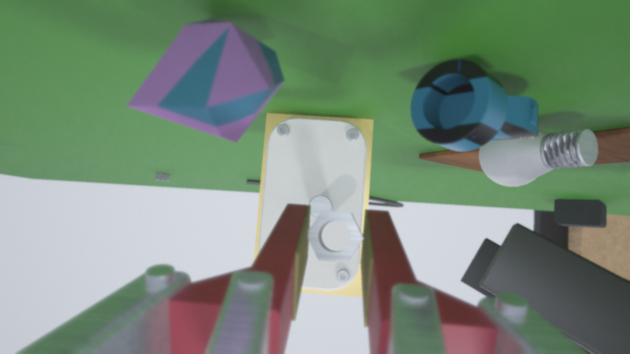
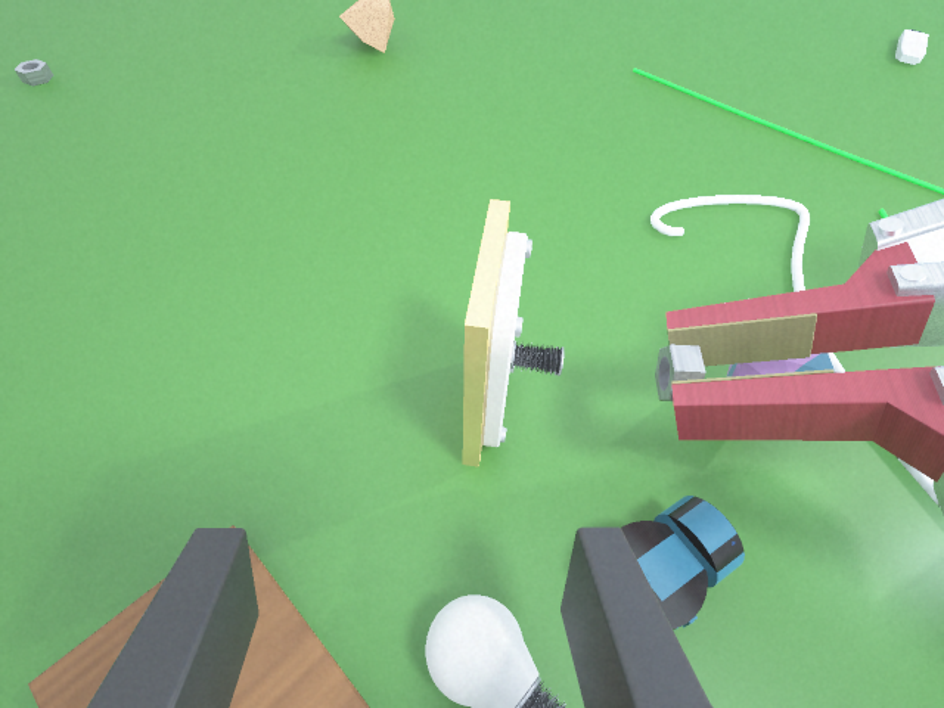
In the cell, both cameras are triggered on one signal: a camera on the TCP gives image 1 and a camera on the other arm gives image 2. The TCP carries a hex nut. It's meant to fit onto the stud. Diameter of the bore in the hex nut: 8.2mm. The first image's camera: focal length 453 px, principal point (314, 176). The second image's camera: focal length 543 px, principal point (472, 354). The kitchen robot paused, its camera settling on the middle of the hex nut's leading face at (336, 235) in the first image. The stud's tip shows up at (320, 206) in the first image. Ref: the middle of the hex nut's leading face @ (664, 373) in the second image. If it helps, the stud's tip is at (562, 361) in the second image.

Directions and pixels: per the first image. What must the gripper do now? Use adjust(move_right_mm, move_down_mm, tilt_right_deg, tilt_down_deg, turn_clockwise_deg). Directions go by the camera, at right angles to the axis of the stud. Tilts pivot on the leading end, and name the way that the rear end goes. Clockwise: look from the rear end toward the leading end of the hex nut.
adjust(-5.2, -9.0, 5, 0, 0)
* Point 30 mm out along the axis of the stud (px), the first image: (316, 200)
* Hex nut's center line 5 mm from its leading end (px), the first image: (334, 236)
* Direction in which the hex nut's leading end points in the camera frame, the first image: [0.14, 0.11, 0.98]
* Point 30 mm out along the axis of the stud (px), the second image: (679, 377)
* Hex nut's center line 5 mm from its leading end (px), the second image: (685, 374)
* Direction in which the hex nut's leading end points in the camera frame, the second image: [-1.00, -0.05, 0.03]
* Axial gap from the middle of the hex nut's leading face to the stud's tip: 23.1 mm
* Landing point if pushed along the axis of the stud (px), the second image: (566, 360)
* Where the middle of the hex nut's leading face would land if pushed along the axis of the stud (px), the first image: (336, 234)
